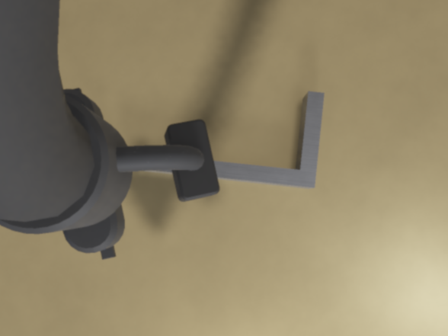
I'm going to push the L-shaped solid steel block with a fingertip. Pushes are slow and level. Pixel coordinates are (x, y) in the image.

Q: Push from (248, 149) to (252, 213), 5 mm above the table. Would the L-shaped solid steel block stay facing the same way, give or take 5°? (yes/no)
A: yes
